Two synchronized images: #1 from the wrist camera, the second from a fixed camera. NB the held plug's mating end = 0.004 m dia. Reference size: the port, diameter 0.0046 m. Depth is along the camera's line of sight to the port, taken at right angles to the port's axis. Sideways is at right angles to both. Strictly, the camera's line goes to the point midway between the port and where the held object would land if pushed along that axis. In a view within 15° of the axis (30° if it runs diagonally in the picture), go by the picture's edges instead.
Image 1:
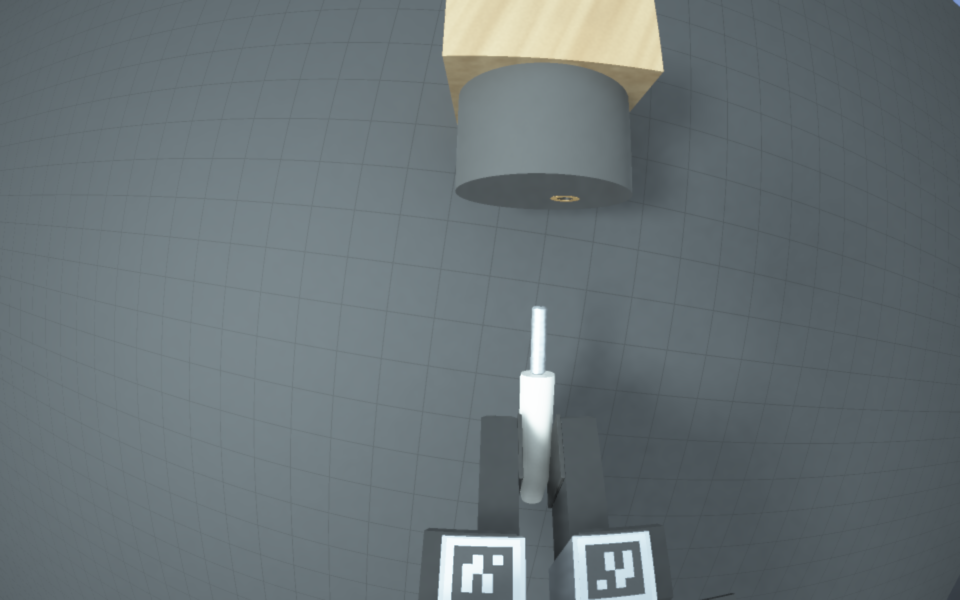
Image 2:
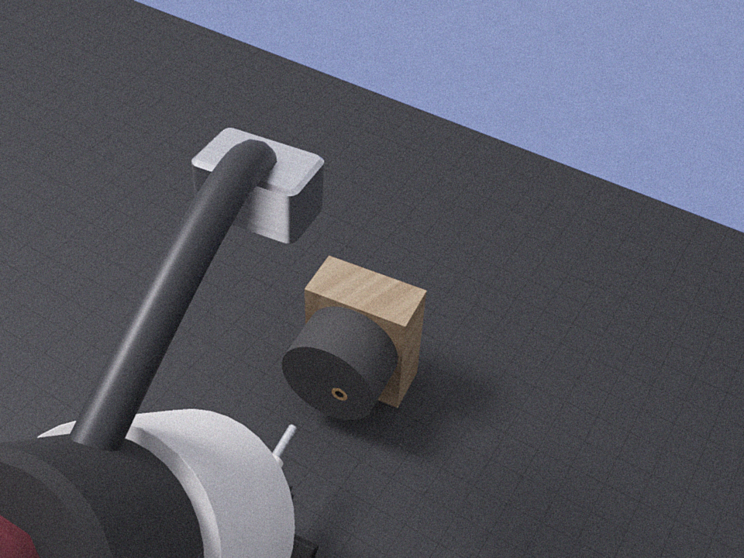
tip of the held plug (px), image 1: (539, 306)
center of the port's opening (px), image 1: (565, 198)
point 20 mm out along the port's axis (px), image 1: (564, 269)
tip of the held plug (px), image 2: (293, 426)
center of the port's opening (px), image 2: (339, 394)
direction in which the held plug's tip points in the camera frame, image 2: [0.41, -0.67, 0.62]
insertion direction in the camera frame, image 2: [0.42, -0.64, 0.65]
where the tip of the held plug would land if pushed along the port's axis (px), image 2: (325, 378)
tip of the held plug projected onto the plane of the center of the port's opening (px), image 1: (542, 191)

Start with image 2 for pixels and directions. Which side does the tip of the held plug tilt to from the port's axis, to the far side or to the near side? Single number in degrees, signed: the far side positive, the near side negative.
-2

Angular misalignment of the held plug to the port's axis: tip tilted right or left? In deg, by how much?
1° left

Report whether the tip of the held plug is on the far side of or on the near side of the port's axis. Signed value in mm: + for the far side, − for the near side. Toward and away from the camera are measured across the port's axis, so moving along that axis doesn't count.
-5.1

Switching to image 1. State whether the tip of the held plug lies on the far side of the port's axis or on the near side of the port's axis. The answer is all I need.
near side

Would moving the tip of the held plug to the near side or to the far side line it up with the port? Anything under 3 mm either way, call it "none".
far side
